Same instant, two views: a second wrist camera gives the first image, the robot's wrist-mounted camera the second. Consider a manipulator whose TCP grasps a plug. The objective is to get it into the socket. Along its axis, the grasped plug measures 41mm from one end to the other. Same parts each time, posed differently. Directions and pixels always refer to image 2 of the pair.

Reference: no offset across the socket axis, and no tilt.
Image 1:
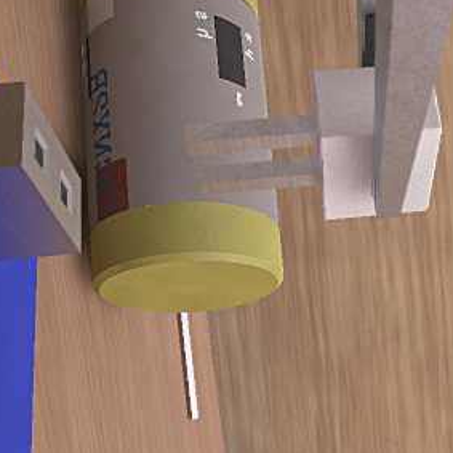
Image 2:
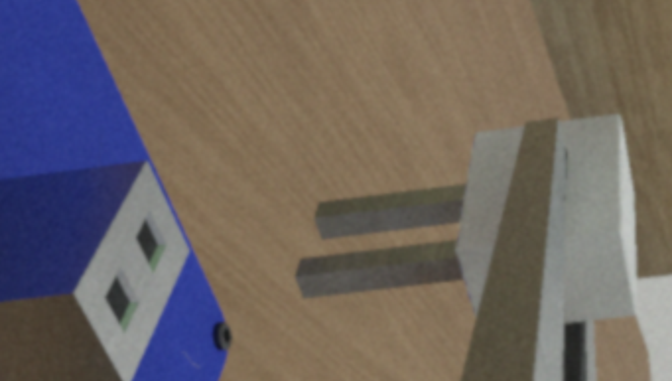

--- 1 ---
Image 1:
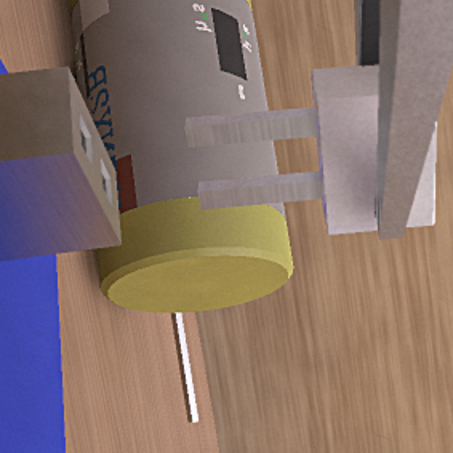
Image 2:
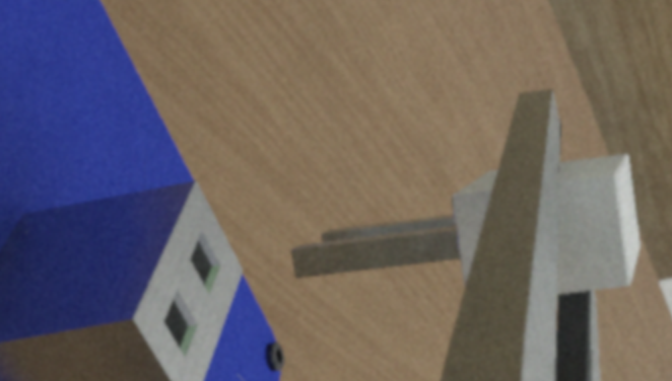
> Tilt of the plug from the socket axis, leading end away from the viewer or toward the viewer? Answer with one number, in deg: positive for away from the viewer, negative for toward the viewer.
-1
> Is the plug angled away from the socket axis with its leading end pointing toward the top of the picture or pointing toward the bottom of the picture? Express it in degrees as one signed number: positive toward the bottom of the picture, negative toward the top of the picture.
-3
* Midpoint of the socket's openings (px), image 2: (193, 292)
